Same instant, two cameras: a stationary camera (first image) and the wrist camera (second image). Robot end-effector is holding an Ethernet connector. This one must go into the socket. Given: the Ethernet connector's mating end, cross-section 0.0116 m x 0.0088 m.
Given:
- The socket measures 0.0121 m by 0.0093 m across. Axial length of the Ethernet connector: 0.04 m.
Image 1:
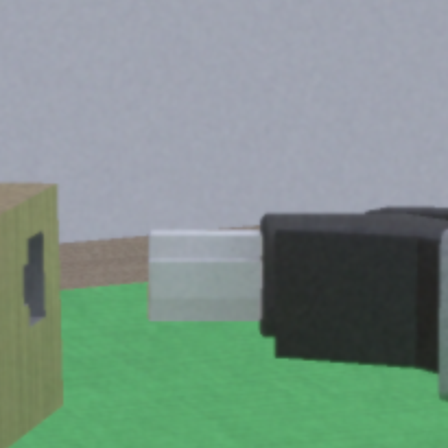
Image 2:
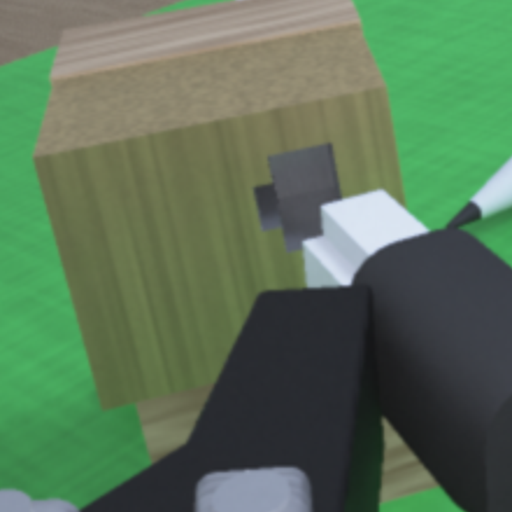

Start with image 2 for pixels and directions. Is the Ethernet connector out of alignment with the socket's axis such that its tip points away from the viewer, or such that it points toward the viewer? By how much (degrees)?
toward, 3°

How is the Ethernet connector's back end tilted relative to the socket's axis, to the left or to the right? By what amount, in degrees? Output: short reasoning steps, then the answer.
Tip at (355, 248)
30 mm back along its center line: (495, 390)
If it were straight, that would be at (402, 413)
The difference has a component of 97.1 px to the right
At about 12.35 px/mm, that's 97.1 / 12.35 = 7.9 mm
Its back end leans asin(7.9 / 30) = 15° that way, so its tip points to the left
Answer: right, 15°

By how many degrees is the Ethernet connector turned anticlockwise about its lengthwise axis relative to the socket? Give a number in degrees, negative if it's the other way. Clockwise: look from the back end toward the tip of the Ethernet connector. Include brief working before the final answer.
Across its tip, its midline runs from (314, 259) to (394, 236)
Matched to the socket, that would run from (314, 263) to (394, 233)
So it's rolled about 5° clockwise
Answer: -5

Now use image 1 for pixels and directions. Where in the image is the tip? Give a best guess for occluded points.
(148, 275)

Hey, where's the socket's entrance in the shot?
(36, 278)

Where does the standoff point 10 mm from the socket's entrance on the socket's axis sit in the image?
(107, 280)

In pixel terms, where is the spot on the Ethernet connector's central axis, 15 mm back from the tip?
(260, 275)

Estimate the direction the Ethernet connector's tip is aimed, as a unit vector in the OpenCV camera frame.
[-0.99, -0.01, 0.13]

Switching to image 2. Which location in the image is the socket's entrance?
(309, 198)

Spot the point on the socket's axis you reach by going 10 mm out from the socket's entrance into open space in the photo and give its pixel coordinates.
(318, 236)

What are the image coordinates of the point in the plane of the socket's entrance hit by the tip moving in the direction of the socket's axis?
(338, 190)

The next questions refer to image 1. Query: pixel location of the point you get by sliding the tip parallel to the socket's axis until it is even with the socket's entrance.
(43, 272)

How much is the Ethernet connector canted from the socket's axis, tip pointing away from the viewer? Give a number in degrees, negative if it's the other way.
-15

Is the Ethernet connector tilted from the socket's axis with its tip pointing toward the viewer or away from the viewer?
toward
